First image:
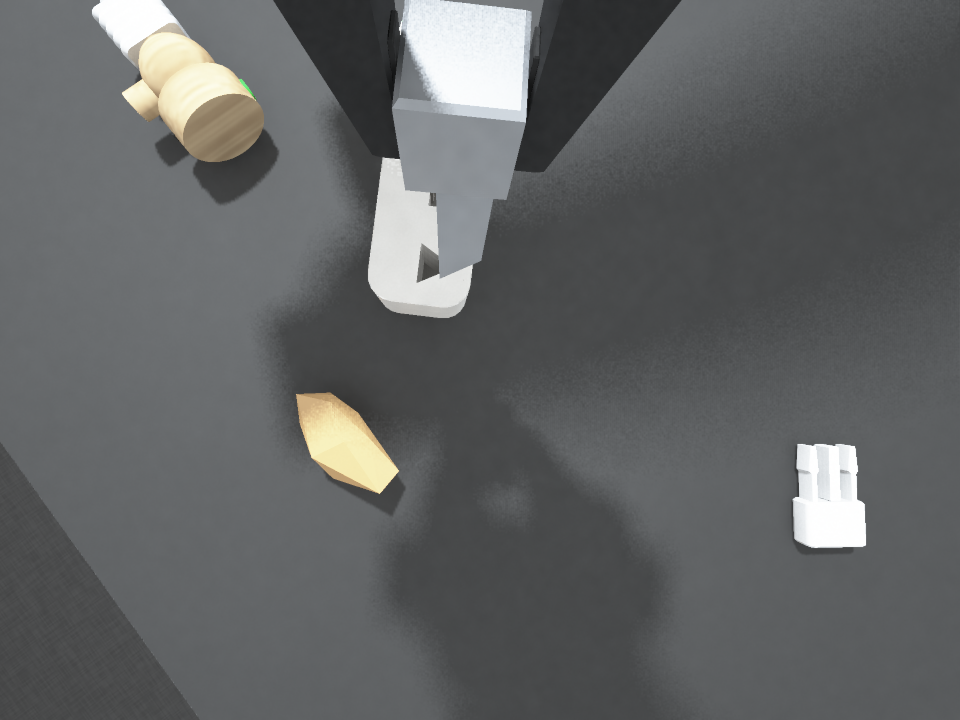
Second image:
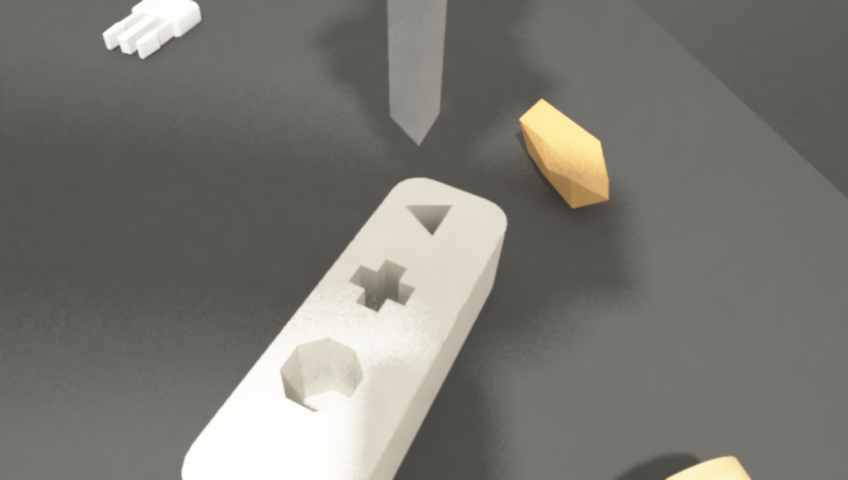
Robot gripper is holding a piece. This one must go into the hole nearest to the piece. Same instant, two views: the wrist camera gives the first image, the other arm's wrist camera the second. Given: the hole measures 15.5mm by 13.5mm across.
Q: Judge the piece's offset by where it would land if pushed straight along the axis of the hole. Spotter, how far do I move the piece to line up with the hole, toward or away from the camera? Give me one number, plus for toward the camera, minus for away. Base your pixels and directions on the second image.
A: +7.5 mm
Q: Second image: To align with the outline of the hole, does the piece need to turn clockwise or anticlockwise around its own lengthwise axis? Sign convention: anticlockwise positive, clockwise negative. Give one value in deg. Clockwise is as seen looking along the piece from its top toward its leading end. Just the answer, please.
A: -1.9
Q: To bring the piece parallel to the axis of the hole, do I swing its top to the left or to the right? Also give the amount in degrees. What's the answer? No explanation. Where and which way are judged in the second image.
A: right, 1.5°
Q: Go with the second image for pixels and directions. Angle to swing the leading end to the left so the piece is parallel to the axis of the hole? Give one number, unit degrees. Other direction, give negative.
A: +1.5
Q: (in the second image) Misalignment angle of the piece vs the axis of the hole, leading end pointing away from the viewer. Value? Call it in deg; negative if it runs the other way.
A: +7.5
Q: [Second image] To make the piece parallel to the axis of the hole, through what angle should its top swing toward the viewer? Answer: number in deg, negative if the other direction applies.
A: -7.5
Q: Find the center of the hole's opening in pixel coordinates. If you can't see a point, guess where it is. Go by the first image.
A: (430, 264)
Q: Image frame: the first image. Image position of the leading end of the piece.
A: (454, 258)
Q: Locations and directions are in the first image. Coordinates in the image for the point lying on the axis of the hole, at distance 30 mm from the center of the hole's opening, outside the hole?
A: (428, 239)
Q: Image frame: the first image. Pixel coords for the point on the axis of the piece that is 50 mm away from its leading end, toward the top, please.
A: (459, 157)
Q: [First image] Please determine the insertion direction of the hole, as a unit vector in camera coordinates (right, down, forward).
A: [-0.07, 0.06, 1.00]
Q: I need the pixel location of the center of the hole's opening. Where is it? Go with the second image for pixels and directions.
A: (430, 215)
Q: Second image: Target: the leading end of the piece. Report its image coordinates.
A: (416, 124)
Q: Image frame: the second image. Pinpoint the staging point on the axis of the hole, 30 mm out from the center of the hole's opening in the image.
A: (437, 138)
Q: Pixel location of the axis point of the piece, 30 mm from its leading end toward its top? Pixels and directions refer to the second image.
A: (418, 36)
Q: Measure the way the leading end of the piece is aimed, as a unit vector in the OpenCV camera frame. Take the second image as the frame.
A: [-0.02, 0.59, 0.81]
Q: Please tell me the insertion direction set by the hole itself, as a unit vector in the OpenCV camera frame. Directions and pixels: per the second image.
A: [-0.05, 0.69, 0.72]
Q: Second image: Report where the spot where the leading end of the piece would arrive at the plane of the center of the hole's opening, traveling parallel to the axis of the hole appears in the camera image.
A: (411, 196)
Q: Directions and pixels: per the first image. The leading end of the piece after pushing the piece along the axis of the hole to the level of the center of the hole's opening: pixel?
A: (452, 279)
